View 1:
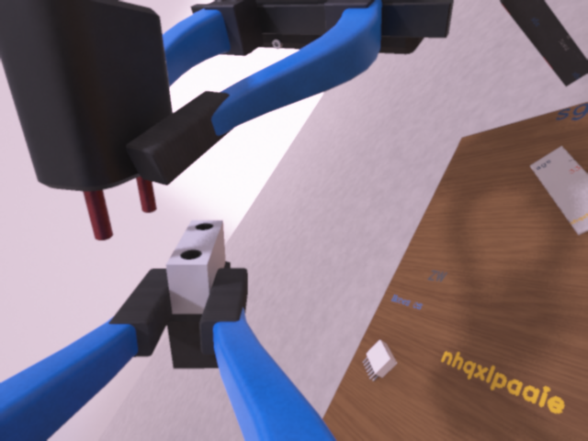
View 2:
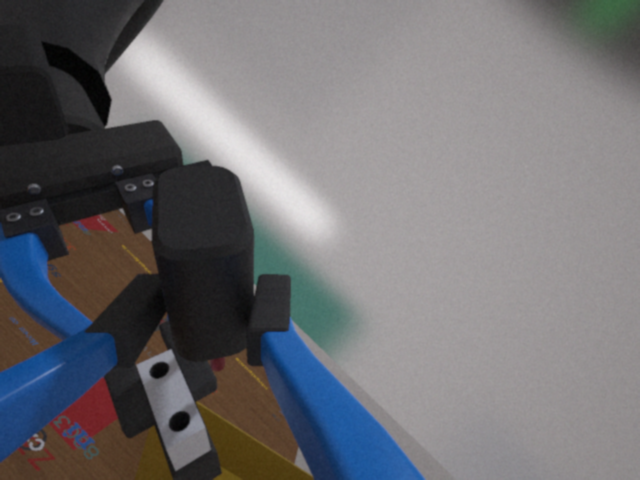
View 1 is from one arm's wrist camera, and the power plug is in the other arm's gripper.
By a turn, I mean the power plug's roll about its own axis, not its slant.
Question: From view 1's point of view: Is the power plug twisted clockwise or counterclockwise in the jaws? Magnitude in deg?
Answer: 15° counterclockwise
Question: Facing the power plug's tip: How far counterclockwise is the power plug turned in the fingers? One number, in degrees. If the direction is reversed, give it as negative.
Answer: -15
